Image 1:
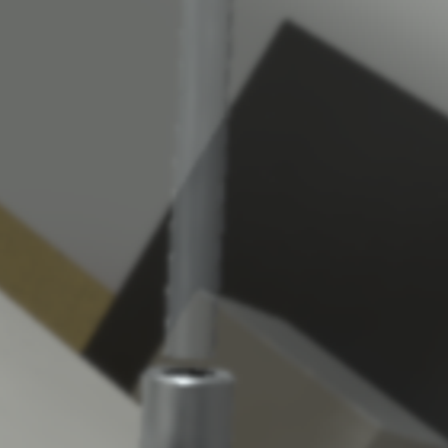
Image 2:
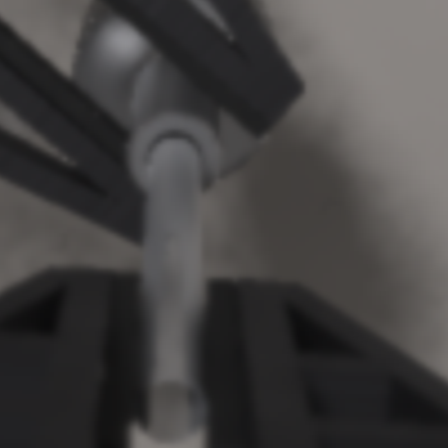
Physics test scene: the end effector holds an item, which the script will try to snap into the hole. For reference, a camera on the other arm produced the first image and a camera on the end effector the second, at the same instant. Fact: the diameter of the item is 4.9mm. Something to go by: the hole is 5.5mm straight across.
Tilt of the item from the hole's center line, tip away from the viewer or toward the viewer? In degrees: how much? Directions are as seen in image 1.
0 deg
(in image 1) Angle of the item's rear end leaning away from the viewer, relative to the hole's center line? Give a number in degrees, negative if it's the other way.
0
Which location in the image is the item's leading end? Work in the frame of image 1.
(190, 355)
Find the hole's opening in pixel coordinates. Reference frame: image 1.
(189, 372)
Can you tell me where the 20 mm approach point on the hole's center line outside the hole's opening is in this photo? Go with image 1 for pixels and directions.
(199, 169)
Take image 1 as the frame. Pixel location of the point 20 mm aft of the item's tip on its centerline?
(200, 151)
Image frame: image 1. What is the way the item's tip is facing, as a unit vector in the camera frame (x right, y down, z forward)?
[-0.04, 0.97, 0.24]
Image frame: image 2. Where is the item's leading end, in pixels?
(174, 162)
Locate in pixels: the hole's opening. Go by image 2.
(174, 158)
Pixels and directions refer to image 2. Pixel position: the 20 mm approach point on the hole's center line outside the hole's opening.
(173, 208)
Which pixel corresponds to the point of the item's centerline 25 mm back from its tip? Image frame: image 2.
(173, 226)
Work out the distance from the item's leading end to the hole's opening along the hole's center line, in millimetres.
2
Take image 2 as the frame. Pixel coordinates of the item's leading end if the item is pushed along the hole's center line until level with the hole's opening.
(174, 158)
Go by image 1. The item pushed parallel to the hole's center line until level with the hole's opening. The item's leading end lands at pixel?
(189, 372)
